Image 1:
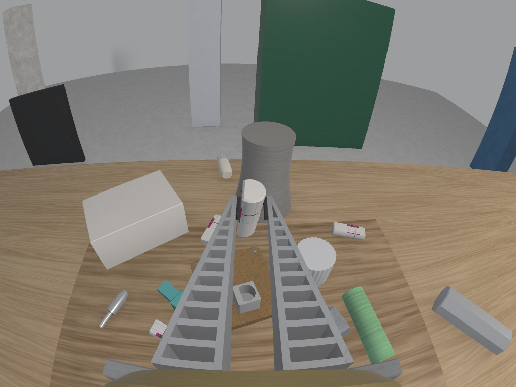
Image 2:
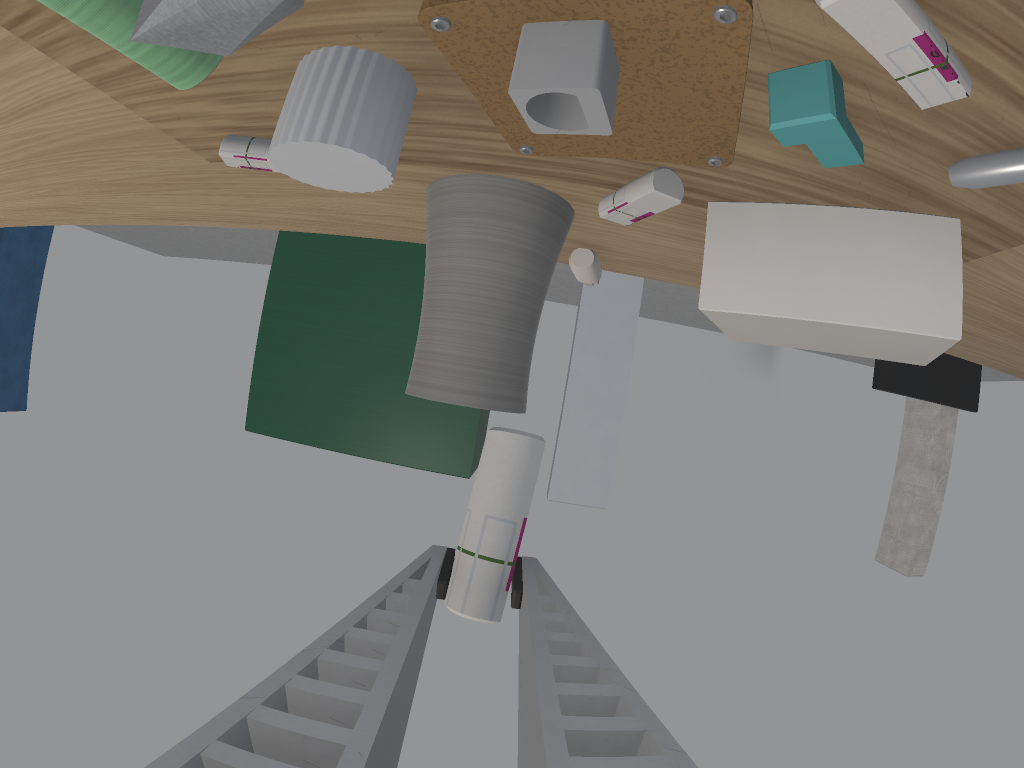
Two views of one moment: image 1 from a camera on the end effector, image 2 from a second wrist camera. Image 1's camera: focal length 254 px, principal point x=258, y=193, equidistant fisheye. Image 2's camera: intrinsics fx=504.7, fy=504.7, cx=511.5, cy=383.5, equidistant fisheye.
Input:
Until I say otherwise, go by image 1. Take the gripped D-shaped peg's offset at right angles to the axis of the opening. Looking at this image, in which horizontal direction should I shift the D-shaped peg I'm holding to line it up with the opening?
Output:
To the right.
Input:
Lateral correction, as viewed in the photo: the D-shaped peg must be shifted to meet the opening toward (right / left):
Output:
Right
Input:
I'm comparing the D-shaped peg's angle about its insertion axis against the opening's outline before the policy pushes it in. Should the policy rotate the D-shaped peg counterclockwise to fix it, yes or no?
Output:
Yes.
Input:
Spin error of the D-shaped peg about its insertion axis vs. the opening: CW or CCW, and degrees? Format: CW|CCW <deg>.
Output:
CW 20
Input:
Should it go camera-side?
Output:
Yes.
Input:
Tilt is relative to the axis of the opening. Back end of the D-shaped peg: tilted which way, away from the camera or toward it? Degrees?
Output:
Toward the camera, 12°
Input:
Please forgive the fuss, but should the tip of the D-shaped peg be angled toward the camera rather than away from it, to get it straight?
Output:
Yes
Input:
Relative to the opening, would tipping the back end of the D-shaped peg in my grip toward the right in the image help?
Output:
No
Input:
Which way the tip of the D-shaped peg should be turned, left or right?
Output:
It should be turned to the right.
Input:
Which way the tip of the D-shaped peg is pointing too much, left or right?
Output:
It points too much to the left.
